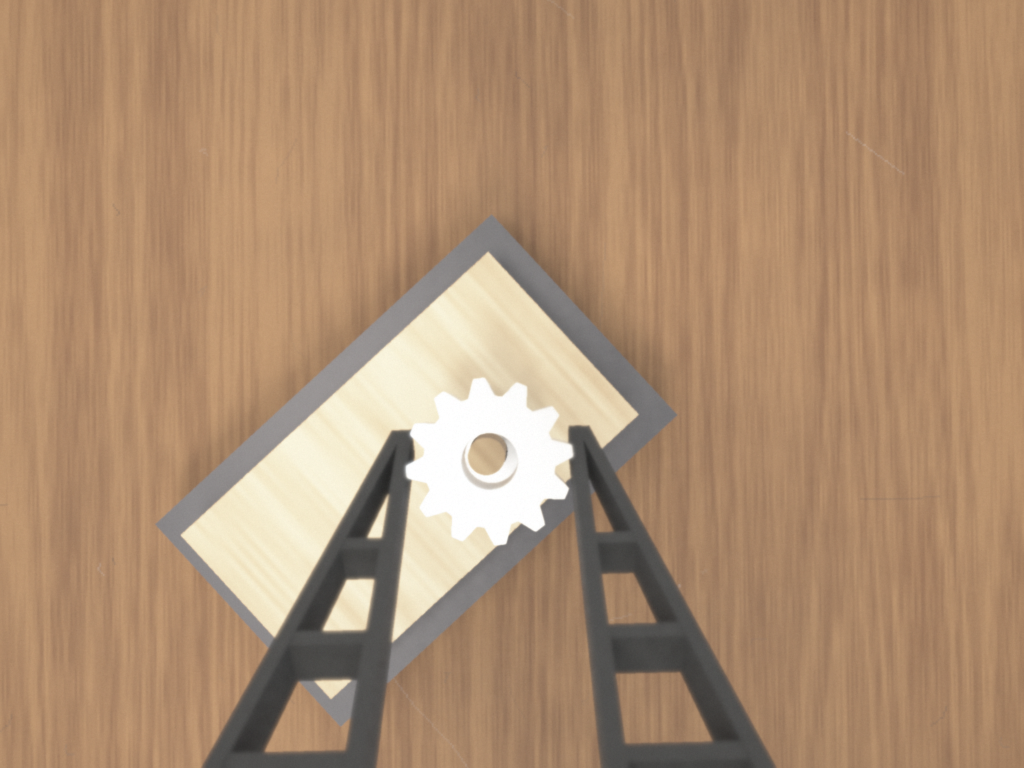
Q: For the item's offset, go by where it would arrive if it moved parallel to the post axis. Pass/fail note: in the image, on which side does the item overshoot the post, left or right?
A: Right

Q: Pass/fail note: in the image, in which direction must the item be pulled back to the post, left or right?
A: Left

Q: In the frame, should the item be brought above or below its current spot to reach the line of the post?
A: Below

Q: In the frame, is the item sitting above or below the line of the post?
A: Above
